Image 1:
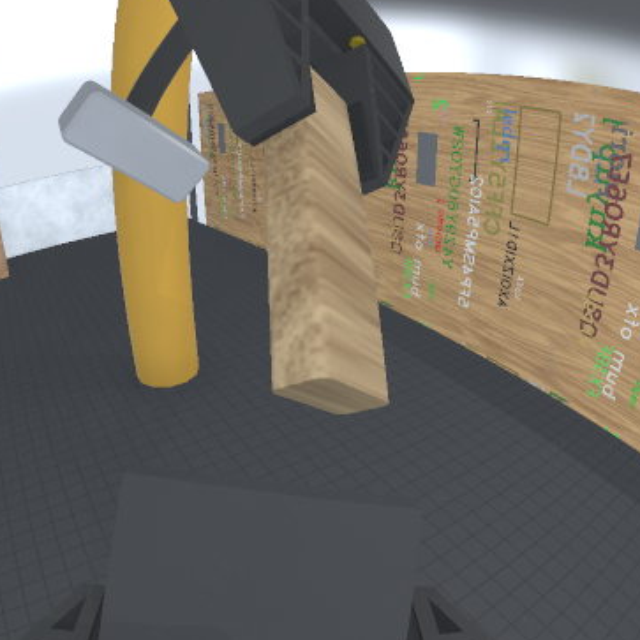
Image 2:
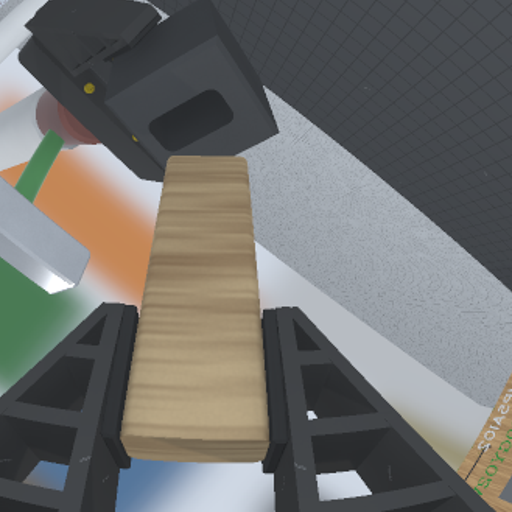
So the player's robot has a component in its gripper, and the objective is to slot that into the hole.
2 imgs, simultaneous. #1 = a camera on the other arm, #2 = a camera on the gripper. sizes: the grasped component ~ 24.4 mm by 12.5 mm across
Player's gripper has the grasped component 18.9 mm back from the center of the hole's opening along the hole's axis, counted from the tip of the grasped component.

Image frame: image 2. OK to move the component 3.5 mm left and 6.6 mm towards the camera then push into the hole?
Not yet. Swing the component's rear end 5° right and 8° away from the camera, pivoting on its tip. Roll it 31° counterclockwise, as seen from its rear end. Then make that move, and guide it straight in.
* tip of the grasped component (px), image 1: (334, 398)
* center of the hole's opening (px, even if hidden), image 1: (281, 494)
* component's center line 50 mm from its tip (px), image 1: (316, 187)
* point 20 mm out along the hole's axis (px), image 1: (295, 389)
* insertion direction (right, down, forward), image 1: [-0.14, 0.96, -0.23]
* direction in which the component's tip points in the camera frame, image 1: [0.03, 0.97, -0.24]
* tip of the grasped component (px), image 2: (207, 173)
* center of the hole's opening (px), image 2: (191, 121)
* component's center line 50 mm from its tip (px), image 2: (201, 299)
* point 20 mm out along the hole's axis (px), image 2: (194, 160)
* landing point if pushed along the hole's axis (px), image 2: (202, 136)
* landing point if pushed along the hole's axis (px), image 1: (322, 499)

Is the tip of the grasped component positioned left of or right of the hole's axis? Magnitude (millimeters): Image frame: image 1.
right, 7.4 mm

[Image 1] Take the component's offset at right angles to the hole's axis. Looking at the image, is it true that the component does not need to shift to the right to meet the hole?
Yes
